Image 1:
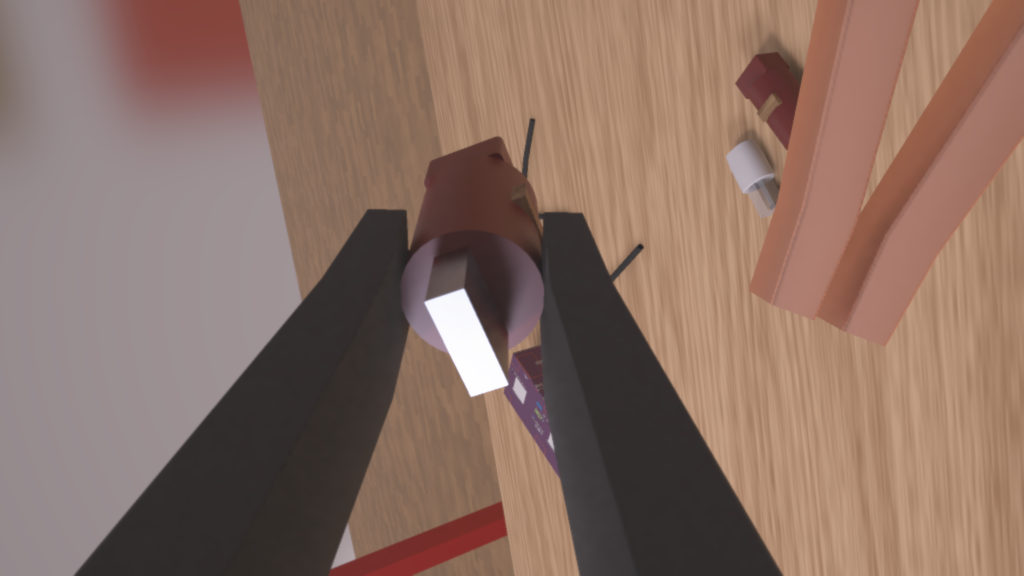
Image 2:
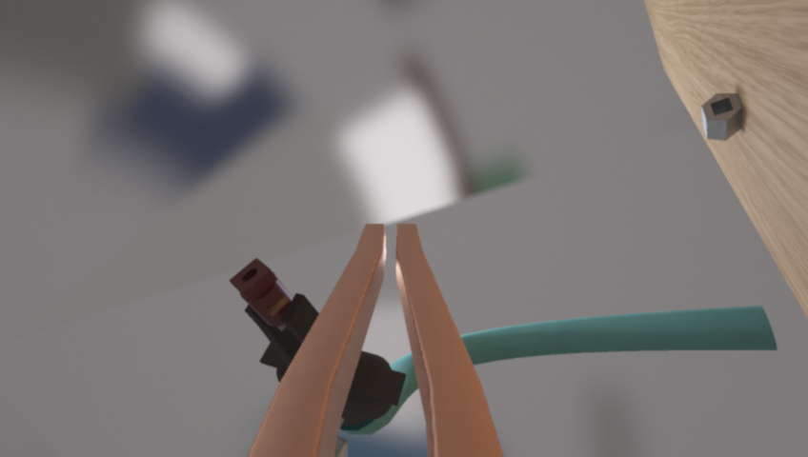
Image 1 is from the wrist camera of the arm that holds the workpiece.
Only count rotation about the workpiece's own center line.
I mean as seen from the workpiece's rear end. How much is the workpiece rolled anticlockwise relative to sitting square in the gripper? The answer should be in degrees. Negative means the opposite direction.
21.8
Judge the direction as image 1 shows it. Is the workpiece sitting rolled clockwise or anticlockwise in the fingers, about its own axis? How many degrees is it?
Anticlockwise, 21.8°
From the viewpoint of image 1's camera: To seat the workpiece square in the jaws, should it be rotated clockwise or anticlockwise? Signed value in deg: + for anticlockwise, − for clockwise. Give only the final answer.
-21.8
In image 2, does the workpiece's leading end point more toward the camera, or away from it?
Toward
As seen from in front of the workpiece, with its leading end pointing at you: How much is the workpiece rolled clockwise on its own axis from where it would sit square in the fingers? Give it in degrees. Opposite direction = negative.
21.8
